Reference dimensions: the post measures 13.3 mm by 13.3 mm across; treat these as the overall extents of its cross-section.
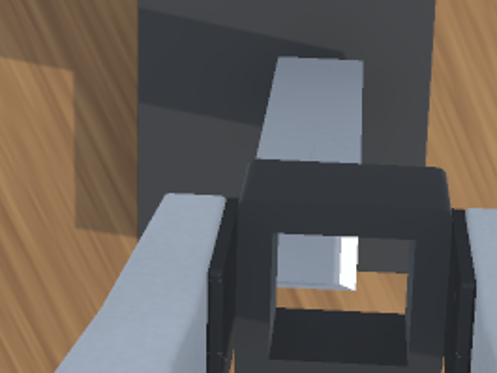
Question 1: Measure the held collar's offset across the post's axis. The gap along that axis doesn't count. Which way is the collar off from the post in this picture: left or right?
right

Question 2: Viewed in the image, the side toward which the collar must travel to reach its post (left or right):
Left

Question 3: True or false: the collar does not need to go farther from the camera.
False

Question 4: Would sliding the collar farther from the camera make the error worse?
No
